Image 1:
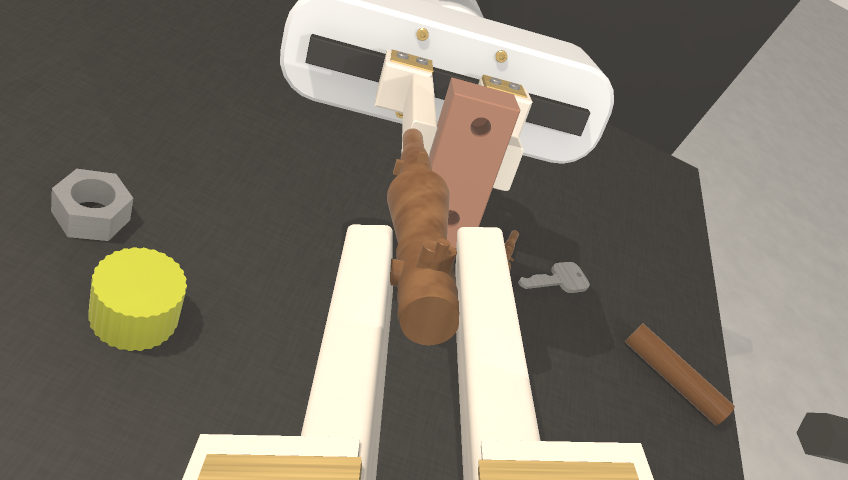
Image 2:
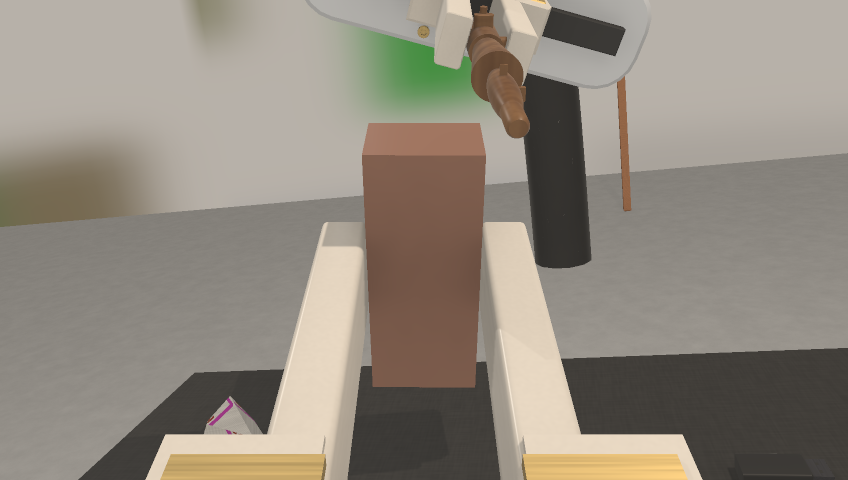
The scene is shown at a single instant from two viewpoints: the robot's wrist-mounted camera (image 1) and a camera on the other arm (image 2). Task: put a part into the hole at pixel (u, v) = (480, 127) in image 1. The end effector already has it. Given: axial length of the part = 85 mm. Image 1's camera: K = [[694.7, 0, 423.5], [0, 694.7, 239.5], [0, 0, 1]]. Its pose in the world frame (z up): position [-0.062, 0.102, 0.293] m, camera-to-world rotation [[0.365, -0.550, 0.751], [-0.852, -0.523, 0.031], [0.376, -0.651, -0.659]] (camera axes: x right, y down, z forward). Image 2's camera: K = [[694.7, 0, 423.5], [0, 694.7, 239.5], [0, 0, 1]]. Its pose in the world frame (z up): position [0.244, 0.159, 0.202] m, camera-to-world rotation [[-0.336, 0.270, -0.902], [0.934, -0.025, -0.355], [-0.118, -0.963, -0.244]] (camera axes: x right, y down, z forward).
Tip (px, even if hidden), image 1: (412, 136)
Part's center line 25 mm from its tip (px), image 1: (416, 173)
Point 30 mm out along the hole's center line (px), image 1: (490, 167)
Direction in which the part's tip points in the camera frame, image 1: [-0.05, -0.49, 0.87]
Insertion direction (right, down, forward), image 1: [-0.01, -0.49, 0.87]
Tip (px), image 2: (518, 128)
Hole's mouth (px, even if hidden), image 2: (421, 161)
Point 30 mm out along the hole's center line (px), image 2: (422, 110)
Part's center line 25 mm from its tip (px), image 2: (503, 92)
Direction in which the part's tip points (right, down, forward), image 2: [0.03, 0.50, -0.87]
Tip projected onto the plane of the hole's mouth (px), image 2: (530, 165)
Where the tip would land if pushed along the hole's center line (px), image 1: (412, 112)

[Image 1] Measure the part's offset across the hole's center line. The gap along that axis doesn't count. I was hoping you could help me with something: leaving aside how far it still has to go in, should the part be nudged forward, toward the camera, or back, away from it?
back

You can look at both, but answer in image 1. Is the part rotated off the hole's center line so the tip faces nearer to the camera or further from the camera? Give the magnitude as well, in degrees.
0°

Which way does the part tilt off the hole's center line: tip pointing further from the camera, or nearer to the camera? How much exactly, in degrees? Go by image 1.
0°

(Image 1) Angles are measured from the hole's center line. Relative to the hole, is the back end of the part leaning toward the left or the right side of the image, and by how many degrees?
Toward the right side, 2 degrees

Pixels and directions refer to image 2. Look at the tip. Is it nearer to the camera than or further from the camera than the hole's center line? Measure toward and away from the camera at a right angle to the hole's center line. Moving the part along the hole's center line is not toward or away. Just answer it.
Further

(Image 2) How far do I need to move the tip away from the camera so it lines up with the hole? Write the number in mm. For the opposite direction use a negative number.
-5
